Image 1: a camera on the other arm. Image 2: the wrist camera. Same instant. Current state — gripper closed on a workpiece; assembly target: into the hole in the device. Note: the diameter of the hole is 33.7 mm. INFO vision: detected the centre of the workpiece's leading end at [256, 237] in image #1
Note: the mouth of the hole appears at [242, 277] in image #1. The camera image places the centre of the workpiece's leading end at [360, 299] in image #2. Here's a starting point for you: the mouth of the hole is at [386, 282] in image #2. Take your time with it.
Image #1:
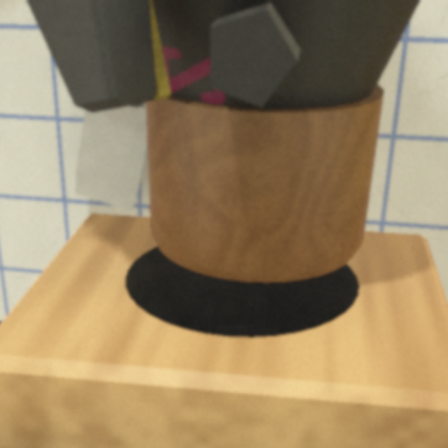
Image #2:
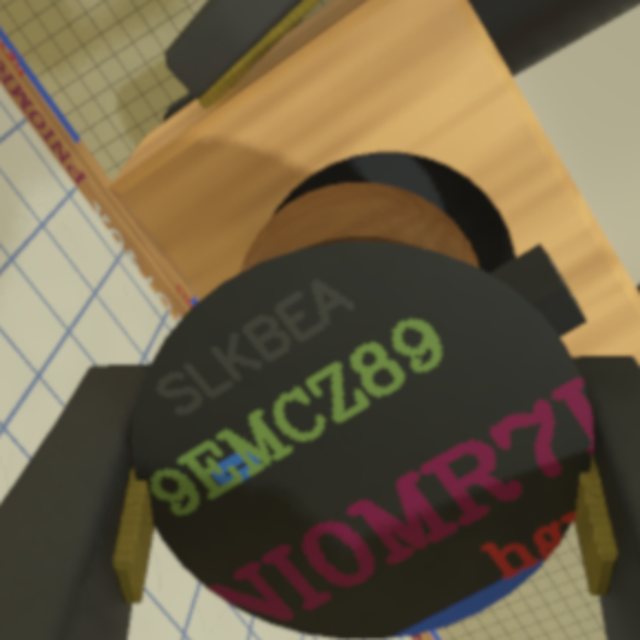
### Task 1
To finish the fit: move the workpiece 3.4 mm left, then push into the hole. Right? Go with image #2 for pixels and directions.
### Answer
No. That move goes the wrong way. Move the workpiece 3.4 mm right. Then guide it straight in.
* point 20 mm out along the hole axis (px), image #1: [247, 137]
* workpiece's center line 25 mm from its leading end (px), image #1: [265, 49]
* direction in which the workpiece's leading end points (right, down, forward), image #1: [-0.03, 0.85, 0.53]
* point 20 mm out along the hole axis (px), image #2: [391, 347]
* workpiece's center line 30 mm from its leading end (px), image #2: [361, 413]
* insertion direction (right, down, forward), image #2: [0.00, -0.46, 0.89]
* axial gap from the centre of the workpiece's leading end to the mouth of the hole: 5.1 mm
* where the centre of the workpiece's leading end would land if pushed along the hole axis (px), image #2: [359, 284]
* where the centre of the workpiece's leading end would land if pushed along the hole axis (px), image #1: [255, 269]
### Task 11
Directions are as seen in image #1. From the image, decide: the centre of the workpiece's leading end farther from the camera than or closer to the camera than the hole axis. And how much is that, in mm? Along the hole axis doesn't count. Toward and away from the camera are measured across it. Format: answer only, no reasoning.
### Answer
farther, 2.8 mm
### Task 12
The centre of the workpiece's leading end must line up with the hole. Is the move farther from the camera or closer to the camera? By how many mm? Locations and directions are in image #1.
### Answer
closer, 2.8 mm
